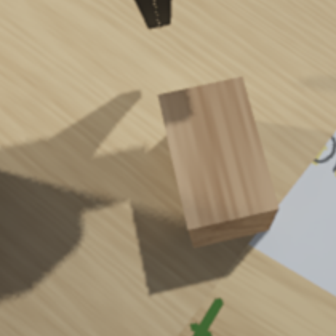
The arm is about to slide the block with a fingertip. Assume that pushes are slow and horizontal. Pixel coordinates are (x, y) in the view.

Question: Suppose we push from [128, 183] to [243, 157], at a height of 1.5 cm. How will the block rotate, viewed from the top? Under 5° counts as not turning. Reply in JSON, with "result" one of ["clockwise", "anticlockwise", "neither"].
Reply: {"result": "clockwise"}
